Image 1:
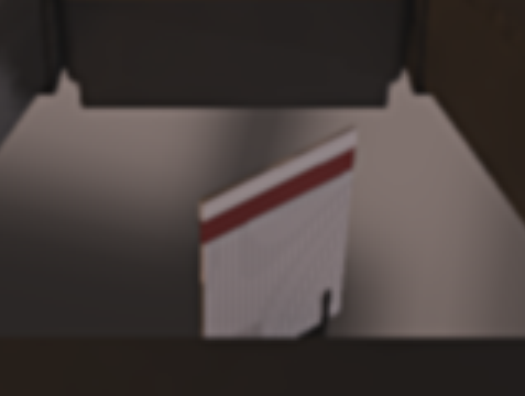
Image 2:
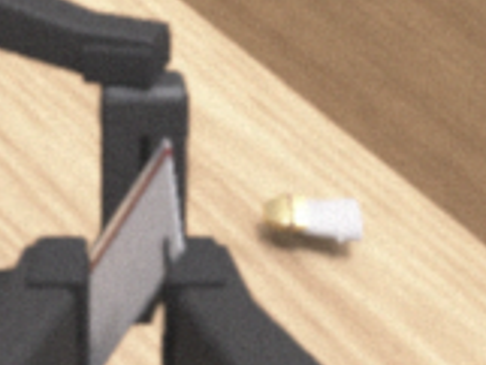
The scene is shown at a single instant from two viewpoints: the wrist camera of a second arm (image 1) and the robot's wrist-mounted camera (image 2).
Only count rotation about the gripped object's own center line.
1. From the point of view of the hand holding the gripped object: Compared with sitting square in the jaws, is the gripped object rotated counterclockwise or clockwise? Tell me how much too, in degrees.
Clockwise, 31°
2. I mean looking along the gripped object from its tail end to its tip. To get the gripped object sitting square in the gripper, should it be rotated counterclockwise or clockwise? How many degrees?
Counterclockwise, 31°
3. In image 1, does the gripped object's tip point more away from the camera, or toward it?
Toward
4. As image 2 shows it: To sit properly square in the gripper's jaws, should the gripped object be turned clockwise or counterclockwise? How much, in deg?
Counterclockwise, 31°
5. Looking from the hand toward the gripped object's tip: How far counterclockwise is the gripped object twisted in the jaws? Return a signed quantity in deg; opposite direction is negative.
-31
